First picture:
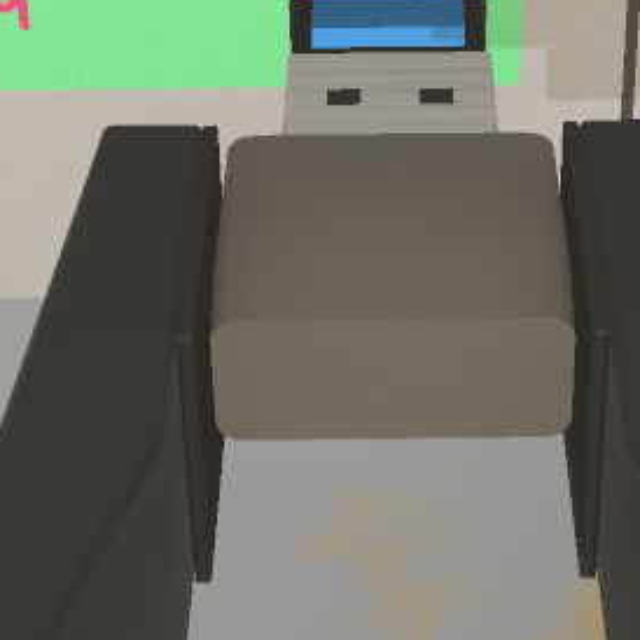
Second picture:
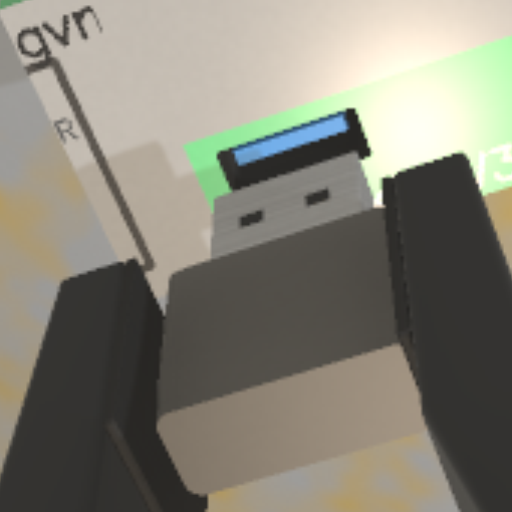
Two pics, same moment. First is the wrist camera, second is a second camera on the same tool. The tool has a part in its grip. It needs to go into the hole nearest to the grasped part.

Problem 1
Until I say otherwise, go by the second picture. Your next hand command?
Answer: It's lined up and straight, so push it straight in.

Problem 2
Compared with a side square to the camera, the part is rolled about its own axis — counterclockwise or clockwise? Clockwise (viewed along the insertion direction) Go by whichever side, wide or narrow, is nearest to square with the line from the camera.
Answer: Counterclockwise
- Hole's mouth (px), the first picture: [388, 29]
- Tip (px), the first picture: [389, 84]
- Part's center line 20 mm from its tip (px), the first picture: [392, 264]
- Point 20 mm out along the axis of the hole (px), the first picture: [389, 194]
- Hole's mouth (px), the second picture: [293, 154]
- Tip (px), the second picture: [293, 197]
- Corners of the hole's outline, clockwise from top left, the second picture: [214, 152], [354, 106], [373, 155], [235, 200]
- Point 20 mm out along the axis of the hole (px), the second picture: [295, 278]
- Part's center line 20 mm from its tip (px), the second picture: [295, 334]
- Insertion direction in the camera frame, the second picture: [-0.01, -0.59, 0.81]
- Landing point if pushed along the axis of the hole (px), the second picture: [293, 155]
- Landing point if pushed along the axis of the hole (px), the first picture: [389, 29]

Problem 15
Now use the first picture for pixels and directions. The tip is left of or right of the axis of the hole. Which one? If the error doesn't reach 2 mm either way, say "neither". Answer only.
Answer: neither
